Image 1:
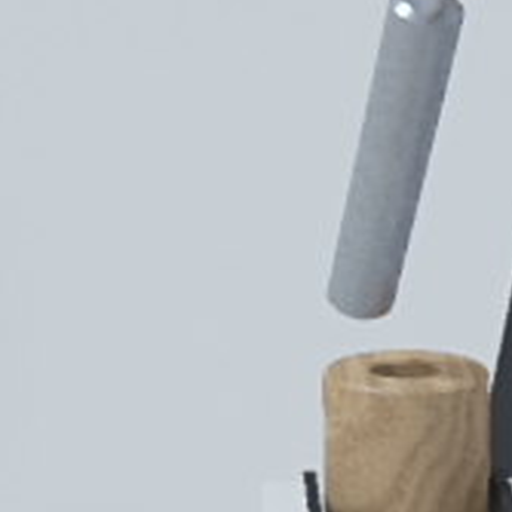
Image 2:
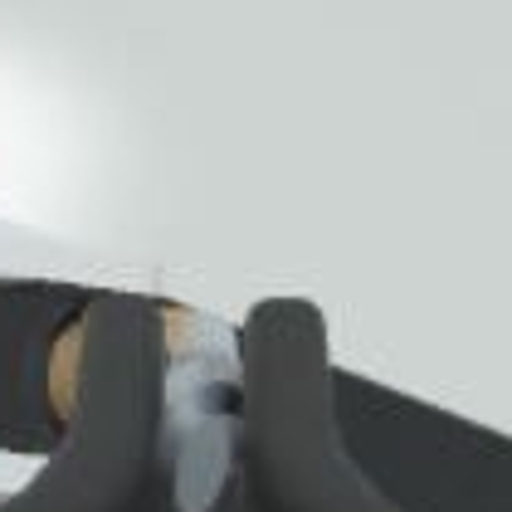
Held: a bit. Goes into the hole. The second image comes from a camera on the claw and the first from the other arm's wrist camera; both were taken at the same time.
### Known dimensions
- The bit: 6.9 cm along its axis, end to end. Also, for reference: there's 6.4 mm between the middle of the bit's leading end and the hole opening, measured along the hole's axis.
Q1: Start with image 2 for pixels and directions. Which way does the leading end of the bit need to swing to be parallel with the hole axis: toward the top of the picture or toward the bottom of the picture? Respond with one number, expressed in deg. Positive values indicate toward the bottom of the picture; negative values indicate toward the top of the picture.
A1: +7

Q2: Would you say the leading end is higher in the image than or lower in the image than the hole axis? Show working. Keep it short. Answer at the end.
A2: Leading end at (204, 340), hole at (179, 382)
Gap along the axis ≈ 6.4 mm
Pushed straight in, it lands at (177, 340)
Its miss has a component of 42.3 px toward the top of the picture
Scale that way ≈ 9.59 px/mm
Offset = 42.3 / 9.59 = 4.4 mm
Answer: Higher

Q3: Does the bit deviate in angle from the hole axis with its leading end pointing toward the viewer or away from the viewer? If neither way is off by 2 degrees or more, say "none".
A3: Away

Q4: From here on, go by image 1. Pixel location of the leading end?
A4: (358, 303)

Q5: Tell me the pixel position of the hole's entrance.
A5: (405, 368)

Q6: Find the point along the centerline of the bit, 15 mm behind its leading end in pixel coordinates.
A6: (390, 166)

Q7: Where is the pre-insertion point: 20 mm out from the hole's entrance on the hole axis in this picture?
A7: (406, 151)

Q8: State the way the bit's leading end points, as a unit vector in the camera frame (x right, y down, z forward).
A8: [-0.16, 0.76, 0.63]

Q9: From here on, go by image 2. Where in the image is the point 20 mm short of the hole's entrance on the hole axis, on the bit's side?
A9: (272, 388)

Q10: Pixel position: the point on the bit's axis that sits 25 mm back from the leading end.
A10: (204, 370)

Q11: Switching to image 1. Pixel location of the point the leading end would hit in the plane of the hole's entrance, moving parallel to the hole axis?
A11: (359, 371)

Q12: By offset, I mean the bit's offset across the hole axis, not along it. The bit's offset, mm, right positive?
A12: -4.3 mm

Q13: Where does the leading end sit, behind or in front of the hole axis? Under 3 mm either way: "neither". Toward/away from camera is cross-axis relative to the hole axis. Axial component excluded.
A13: neither
